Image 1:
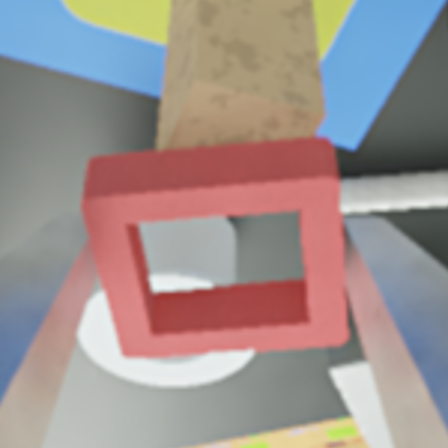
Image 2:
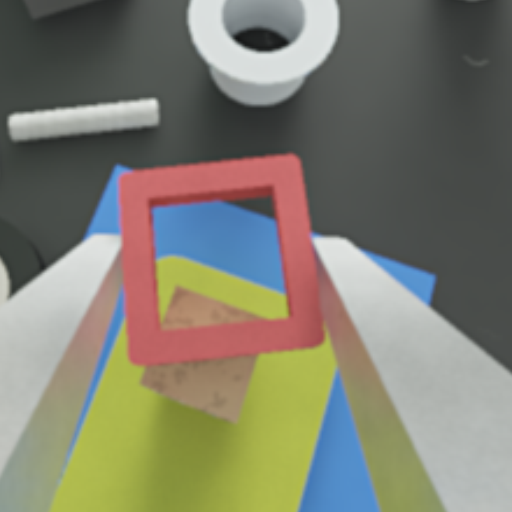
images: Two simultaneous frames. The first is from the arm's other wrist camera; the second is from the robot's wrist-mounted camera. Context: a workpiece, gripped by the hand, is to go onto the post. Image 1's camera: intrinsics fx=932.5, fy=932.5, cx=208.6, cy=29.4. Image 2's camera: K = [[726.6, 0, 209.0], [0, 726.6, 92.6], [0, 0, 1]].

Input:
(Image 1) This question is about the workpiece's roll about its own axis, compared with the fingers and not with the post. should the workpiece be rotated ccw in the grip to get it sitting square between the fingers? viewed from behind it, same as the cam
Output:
no

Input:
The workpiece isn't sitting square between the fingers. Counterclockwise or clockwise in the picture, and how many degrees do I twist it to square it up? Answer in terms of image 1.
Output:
Clockwise, 7°

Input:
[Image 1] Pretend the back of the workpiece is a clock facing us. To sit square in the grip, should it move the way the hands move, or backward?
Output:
It should move the way the hands move, 7°.

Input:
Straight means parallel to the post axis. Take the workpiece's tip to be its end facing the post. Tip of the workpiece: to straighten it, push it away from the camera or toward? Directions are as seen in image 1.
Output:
Toward

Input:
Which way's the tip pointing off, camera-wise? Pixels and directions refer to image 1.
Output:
Away from the camera.

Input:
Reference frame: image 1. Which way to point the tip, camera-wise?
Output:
Toward the camera.

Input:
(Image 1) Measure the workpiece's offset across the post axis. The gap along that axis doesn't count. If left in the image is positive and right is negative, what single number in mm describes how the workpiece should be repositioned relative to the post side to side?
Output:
-2.3 mm

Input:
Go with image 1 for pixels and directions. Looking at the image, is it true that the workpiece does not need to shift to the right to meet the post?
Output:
No

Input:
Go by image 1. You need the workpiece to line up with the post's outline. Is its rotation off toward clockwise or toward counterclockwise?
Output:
It's off toward counterclockwise.

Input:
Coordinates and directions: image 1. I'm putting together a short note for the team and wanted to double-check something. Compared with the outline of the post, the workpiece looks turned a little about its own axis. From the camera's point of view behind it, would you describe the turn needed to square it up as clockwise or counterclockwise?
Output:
Clockwise

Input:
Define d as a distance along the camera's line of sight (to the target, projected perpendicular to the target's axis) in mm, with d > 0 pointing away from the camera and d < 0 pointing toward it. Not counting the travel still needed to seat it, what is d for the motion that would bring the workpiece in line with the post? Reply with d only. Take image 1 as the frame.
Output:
-15.4
